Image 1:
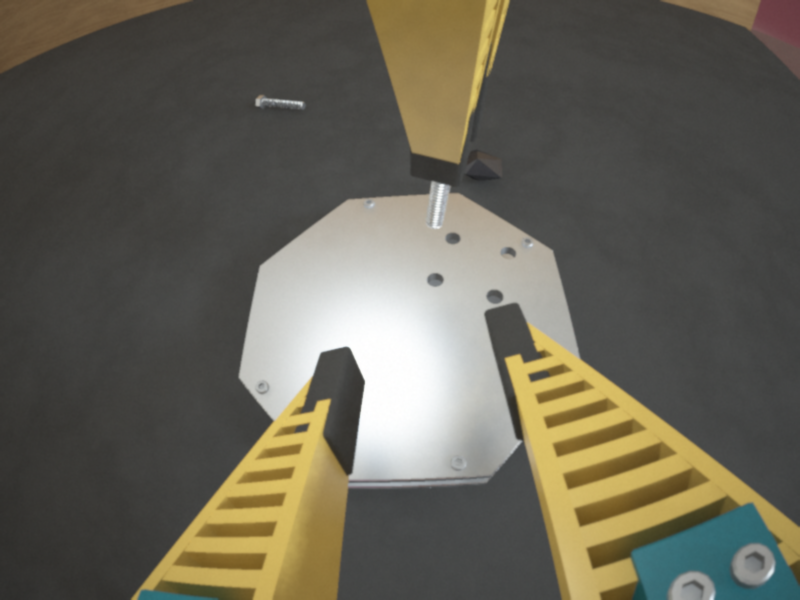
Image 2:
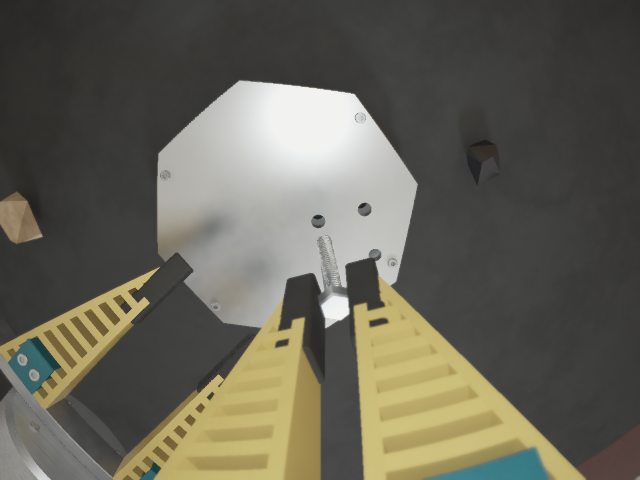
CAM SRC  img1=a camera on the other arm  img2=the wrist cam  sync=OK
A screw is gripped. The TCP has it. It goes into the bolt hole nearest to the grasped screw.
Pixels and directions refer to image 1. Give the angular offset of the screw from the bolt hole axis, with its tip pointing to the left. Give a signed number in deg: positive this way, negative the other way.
+7.6
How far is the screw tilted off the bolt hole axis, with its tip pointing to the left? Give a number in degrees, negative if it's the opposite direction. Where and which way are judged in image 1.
+7.6
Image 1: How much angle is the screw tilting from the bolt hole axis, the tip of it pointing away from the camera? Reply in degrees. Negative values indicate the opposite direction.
+1.9
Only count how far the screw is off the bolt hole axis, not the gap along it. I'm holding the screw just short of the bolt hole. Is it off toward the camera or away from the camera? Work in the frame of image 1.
It's off away from the camera.
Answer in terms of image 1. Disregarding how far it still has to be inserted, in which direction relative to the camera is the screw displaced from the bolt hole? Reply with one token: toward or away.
away
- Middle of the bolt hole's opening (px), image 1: (435, 279)
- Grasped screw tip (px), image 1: (434, 222)
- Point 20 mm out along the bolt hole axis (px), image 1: (434, 246)
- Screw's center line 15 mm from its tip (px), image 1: (439, 190)
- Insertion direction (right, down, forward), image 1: [0.06, 0.56, 0.83]
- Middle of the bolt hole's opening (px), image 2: (318, 221)
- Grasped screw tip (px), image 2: (324, 240)
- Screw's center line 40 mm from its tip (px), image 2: (336, 303)
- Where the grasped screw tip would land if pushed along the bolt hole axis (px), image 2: (321, 218)
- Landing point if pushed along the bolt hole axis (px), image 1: (434, 275)
